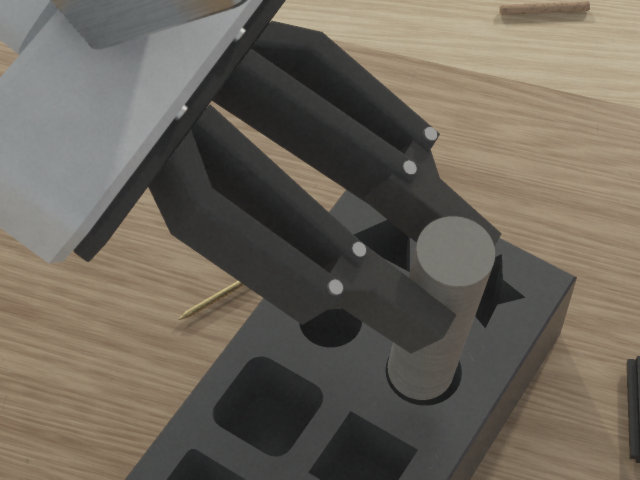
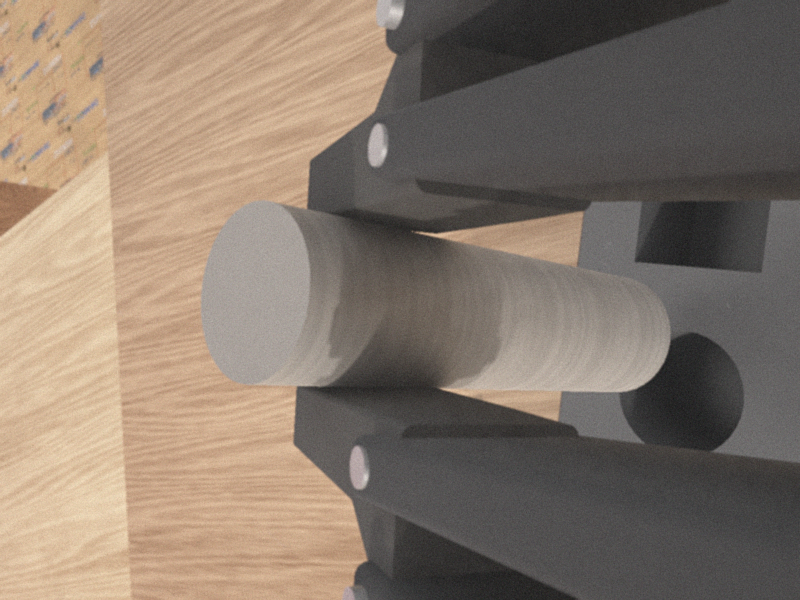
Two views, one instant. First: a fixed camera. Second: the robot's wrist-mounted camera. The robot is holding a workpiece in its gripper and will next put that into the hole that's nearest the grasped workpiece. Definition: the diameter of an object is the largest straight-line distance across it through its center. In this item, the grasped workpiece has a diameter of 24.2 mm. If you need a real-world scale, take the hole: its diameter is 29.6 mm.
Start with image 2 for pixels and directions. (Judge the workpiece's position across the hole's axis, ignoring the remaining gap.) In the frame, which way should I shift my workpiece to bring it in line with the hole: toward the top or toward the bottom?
bottom
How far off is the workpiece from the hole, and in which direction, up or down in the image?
13.6 mm up
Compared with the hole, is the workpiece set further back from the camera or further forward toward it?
Further back
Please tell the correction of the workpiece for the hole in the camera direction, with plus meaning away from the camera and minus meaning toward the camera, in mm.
-1.7 mm
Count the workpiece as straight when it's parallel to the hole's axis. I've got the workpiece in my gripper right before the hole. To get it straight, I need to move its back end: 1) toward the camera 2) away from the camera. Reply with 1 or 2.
1
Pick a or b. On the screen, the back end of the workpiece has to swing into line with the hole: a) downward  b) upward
a
